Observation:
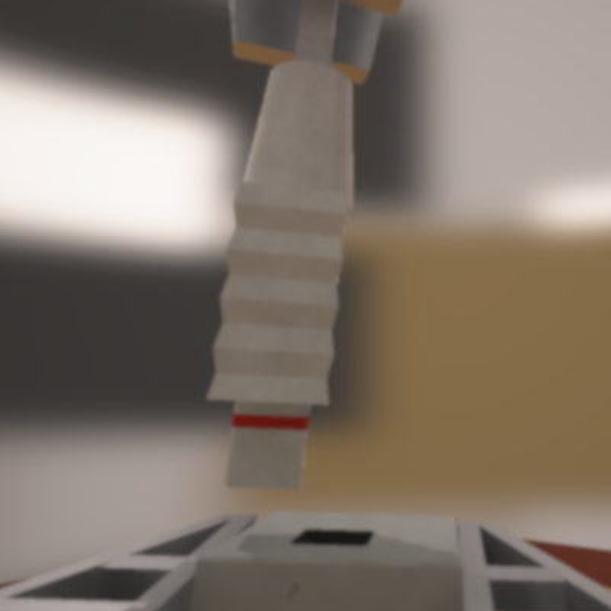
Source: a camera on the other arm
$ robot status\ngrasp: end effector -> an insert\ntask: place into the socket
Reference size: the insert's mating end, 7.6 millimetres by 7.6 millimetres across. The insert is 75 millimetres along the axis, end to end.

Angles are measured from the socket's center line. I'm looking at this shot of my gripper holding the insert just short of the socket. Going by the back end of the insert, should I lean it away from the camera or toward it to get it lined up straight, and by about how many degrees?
Away from the camera, 4.9°
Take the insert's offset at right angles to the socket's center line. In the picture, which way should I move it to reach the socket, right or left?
right
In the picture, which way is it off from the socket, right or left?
left
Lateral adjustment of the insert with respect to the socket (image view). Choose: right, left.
Right
